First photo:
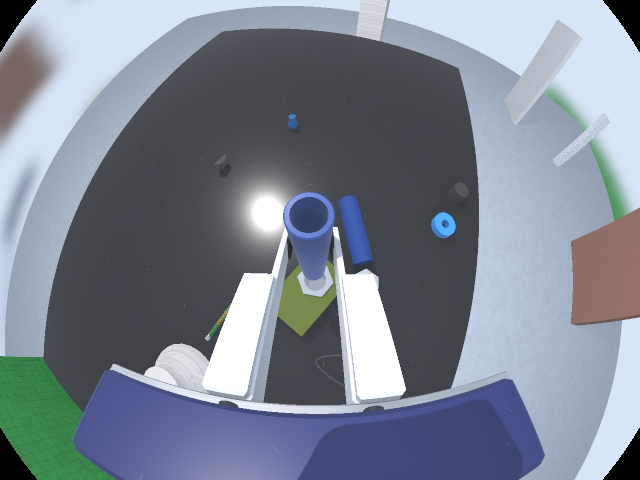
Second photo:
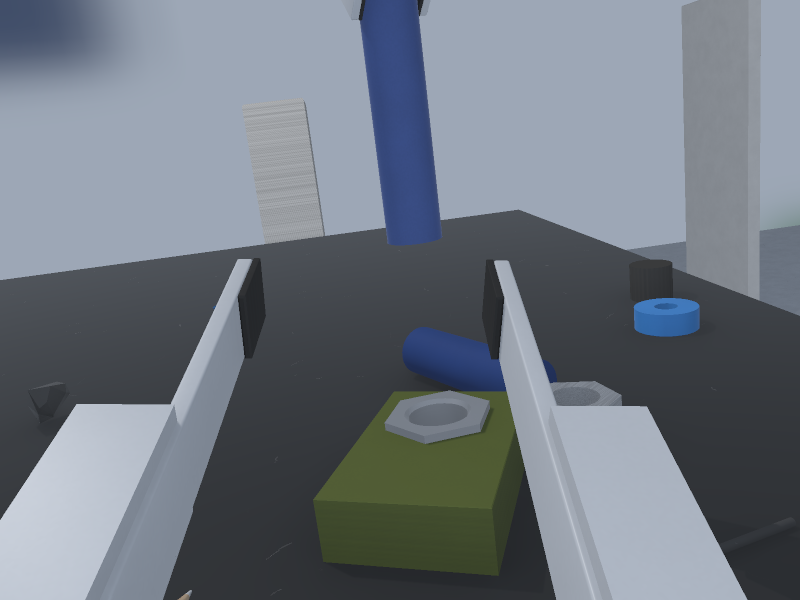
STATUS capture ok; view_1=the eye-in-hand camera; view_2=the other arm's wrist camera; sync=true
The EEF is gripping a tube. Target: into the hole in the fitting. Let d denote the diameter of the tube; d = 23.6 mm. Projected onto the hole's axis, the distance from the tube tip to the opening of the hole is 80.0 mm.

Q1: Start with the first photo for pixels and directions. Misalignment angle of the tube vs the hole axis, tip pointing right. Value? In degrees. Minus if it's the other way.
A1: 0
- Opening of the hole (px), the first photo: (315,279)
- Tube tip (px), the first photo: (313,269)
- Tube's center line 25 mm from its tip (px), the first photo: (313,264)
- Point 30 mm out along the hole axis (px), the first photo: (315,276)
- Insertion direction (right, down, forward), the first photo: [-0.01, 0.30, 0.95]
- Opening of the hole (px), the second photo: (437,411)
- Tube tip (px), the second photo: (414,239)
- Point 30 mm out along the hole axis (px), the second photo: (430,349)
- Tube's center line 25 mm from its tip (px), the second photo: (408,181)
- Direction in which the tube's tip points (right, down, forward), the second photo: [0.12, 0.96, 0.24]
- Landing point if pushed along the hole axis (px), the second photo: (434,411)
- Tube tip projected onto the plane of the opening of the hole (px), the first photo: (314,279)
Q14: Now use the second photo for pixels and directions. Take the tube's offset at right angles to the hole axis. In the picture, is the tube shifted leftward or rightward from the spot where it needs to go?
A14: It's shifted leftward.
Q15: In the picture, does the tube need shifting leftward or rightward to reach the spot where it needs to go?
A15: It needs shifting rightward.
